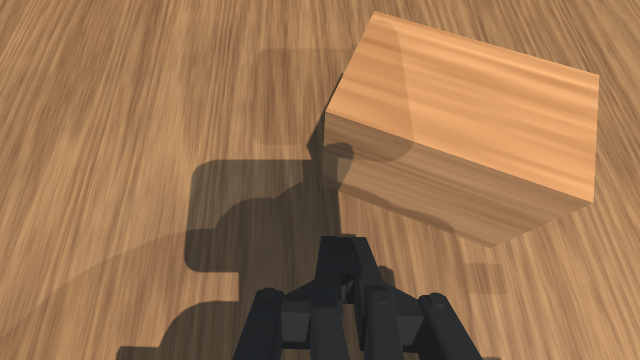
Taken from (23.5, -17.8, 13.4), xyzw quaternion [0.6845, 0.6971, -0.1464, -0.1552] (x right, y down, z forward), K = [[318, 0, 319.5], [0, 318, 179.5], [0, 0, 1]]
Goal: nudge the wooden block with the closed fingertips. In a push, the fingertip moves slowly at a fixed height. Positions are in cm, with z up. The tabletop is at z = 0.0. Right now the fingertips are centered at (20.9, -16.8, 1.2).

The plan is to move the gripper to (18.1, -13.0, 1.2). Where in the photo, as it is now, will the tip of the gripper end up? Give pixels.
(430, 186)

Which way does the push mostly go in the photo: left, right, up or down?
right

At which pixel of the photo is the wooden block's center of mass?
(436, 139)

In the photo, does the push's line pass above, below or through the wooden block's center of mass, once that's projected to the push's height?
Below it

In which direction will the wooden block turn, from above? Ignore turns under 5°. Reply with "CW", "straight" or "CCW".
CCW

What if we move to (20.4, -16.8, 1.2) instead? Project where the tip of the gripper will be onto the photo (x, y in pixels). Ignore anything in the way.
(342, 240)
